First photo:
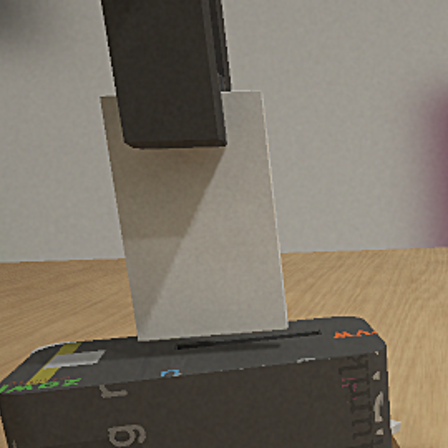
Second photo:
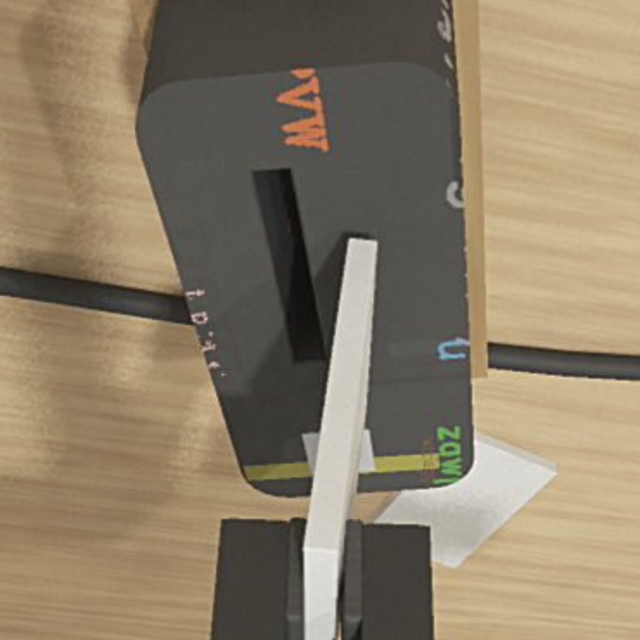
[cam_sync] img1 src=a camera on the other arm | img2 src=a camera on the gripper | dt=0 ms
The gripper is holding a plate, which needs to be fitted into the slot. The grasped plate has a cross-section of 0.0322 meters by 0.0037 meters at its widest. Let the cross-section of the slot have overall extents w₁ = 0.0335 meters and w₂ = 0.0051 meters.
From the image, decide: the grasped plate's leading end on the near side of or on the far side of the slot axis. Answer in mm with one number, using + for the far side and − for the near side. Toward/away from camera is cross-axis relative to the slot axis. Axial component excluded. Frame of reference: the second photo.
+5.8
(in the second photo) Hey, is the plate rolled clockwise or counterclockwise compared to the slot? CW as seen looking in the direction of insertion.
clockwise
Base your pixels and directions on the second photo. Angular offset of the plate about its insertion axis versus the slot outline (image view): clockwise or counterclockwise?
clockwise
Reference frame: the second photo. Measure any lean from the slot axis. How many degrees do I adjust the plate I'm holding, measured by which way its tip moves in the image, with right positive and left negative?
-5.0°
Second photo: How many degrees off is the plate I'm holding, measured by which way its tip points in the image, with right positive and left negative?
5.0°
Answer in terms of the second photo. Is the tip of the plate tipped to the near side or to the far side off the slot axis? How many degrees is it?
near side, 0.9°
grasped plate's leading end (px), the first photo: (215, 334)
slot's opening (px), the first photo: (249, 339)
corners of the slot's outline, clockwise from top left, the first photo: (177, 344), (317, 329), (320, 334), (175, 349)
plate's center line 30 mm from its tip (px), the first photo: (197, 197)
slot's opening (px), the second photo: (292, 275)
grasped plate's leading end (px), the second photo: (358, 329)
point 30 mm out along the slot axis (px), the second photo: (283, 435)
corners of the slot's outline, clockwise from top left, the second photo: (251, 173), (290, 170), (327, 361), (294, 363)
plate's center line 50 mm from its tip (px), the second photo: (320, 622)
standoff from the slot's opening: 4.0 mm
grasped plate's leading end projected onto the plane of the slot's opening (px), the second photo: (358, 310)
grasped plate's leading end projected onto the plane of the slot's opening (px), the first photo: (217, 351)
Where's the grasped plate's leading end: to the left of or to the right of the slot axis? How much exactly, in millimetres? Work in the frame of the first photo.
left, 7.5 mm
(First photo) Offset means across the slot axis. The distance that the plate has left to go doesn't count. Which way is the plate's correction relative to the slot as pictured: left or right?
Right
